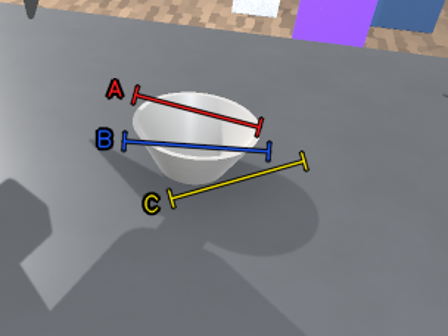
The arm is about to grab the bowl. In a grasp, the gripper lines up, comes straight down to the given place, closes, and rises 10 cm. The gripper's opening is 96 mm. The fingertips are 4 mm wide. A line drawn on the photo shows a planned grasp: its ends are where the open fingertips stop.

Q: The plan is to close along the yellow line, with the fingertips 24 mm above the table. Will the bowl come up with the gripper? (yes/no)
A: no
